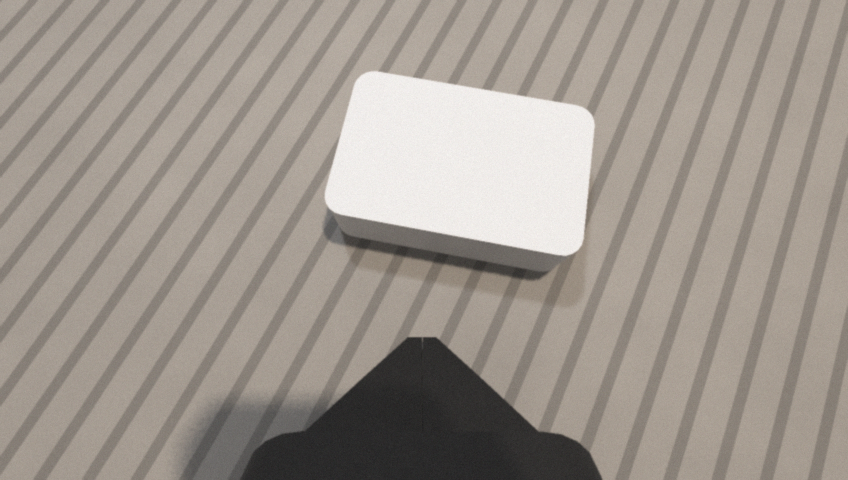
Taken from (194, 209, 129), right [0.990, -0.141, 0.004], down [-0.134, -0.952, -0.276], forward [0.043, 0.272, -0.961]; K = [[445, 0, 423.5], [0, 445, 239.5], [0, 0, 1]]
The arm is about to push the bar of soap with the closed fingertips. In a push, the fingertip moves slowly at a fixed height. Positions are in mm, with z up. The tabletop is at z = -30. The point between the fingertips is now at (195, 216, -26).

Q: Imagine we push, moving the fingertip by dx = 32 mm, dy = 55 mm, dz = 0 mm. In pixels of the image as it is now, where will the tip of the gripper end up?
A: (485, 183)

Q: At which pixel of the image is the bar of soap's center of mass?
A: (460, 173)

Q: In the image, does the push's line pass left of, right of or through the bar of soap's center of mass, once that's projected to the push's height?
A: Right of it

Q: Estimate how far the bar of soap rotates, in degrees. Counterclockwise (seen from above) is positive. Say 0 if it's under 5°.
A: 23
